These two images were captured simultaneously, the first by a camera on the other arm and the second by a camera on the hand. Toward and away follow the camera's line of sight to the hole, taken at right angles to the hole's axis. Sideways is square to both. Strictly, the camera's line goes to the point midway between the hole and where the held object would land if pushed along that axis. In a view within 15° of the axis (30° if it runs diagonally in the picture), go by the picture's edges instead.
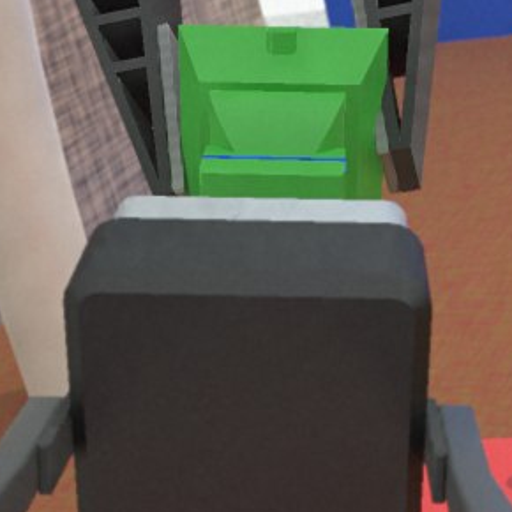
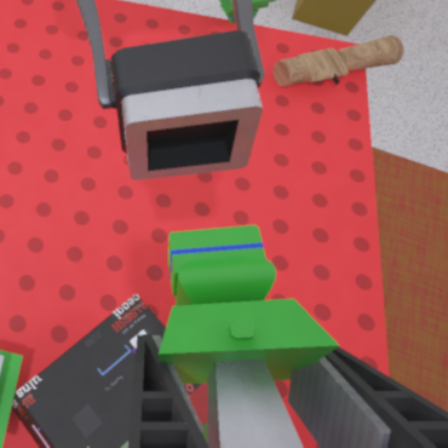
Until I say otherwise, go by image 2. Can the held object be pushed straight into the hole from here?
Yes. It's lined up and straight, so slide it straight in.

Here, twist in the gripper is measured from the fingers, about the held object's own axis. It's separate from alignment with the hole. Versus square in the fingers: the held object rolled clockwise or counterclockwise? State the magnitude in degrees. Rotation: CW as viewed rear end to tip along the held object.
counterclockwise, 13 degrees
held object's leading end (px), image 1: (271, 238)
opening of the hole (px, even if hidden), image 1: (261, 328)
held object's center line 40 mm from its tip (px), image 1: (285, 143)
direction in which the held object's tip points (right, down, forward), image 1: [-0.02, 0.38, -0.93]
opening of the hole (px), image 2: (190, 147)
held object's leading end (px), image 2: (209, 242)
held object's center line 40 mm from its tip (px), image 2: (243, 422)
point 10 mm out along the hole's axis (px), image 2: (196, 180)
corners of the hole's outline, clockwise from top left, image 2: (146, 131), (239, 119), (229, 161), (147, 171)
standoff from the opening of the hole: 26.9 mm
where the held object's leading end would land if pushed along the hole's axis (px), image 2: (190, 147)
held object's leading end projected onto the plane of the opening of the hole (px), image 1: (260, 330)
